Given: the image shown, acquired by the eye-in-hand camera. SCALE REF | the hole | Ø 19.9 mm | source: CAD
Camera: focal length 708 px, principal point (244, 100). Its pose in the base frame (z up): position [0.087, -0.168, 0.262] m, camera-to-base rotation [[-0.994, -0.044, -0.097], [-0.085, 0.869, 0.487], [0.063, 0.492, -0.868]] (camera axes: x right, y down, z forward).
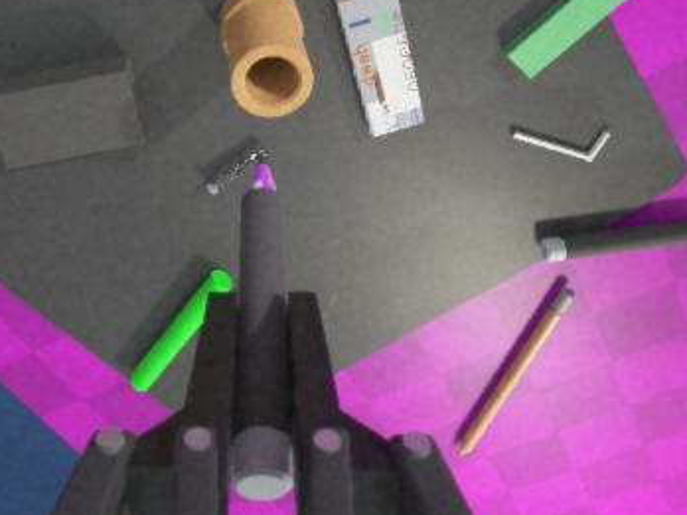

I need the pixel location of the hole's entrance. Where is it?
(272, 82)
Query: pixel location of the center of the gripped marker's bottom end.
(262, 157)
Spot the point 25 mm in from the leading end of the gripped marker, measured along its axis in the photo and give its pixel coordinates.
(262, 215)
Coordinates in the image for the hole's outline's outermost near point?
(267, 58)
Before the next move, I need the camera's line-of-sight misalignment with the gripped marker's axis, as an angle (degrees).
41
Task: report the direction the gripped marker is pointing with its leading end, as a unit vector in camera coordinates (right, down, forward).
[0.02, -0.59, 0.80]
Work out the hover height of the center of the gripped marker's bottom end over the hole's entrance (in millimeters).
44
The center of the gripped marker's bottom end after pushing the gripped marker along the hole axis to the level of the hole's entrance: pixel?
(252, 88)
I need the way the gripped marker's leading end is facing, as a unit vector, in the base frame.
[-0.07, -0.13, -0.99]
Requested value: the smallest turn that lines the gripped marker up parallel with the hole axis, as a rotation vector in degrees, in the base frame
[7, -4, 0]
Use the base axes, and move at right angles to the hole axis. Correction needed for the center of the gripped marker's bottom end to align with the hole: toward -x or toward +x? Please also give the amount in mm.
7 mm -x
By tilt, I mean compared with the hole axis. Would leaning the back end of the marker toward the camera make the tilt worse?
No
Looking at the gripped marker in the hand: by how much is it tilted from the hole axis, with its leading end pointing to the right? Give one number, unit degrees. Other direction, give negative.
6
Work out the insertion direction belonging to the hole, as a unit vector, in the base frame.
[0.00, 0.00, -1.00]
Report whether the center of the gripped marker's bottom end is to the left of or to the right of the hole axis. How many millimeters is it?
8 mm left
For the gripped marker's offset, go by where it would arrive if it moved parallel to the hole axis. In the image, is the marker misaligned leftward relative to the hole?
Yes
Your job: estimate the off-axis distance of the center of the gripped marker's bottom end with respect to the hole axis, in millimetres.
8
